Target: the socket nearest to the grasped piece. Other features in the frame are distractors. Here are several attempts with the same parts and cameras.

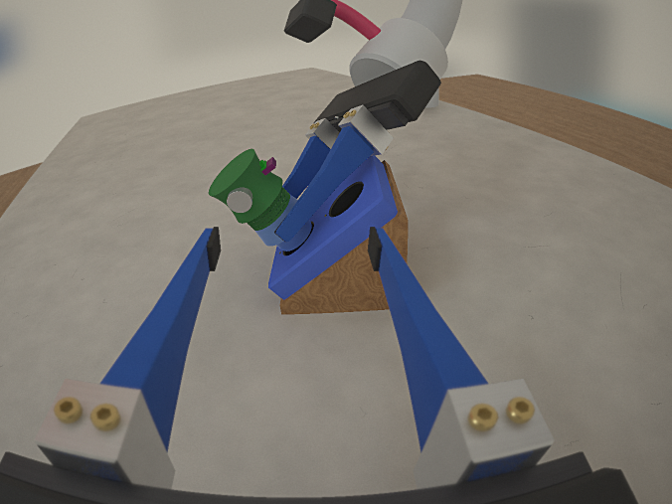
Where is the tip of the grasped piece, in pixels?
(296, 235)

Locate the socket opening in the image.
(298, 238)

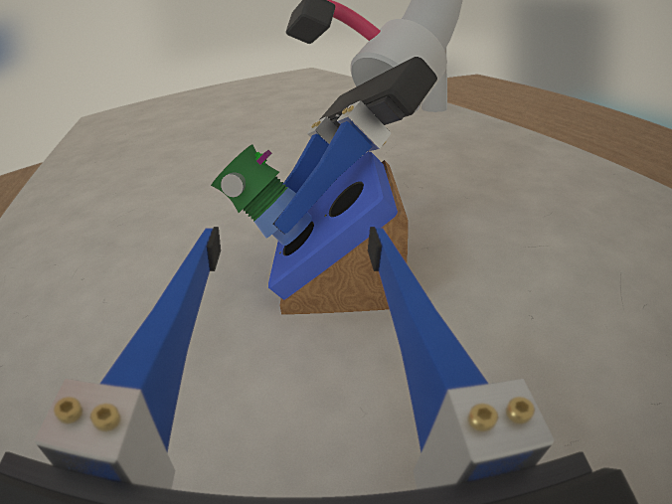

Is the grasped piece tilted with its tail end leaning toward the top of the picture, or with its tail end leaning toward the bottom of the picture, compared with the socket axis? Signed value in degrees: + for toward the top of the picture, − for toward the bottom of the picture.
+3

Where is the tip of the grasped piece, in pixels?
(298, 231)

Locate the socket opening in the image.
(298, 238)

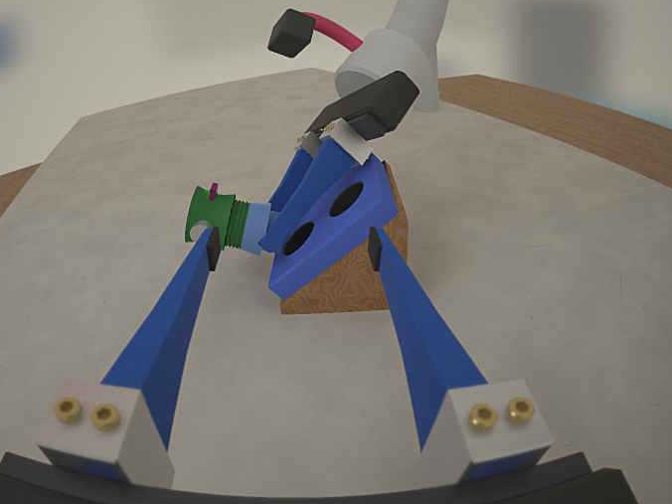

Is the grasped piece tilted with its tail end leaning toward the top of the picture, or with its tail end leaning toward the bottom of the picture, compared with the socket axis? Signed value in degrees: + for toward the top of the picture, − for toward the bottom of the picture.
-29

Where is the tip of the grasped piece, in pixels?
(283, 234)

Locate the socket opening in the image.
(298, 238)

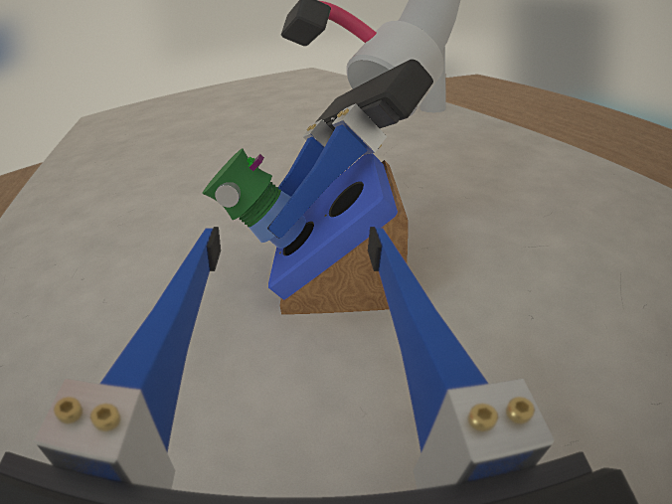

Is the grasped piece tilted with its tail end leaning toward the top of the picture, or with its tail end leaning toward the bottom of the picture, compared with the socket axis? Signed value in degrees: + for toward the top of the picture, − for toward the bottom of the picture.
0

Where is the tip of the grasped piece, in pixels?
(292, 233)

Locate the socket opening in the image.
(298, 238)

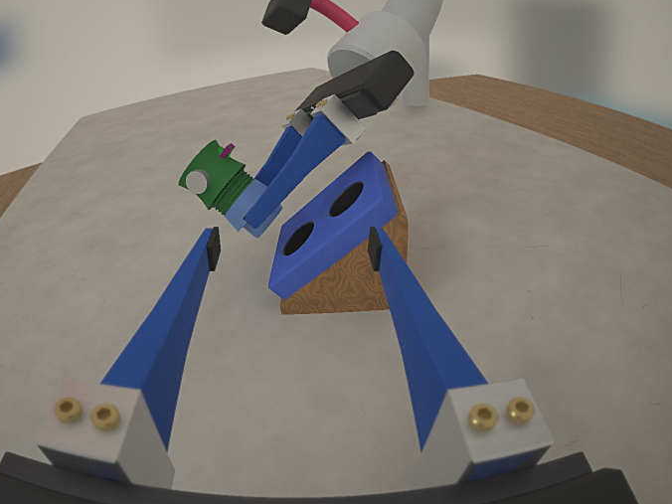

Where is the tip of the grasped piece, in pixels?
(270, 223)

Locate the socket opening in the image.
(298, 238)
